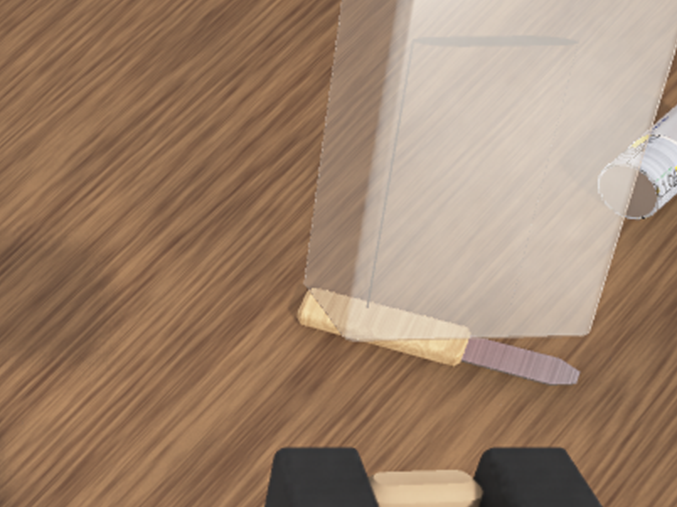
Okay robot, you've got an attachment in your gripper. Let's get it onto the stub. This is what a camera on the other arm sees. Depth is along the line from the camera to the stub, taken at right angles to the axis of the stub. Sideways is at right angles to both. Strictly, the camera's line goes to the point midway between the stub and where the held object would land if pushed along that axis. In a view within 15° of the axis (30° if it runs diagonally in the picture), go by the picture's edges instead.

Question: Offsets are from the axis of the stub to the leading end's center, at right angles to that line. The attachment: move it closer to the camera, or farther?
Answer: Closer
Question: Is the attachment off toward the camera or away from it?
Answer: away
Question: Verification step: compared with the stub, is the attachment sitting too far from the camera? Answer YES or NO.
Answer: YES
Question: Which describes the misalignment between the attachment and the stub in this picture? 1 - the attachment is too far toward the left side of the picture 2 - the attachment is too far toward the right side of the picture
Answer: 1
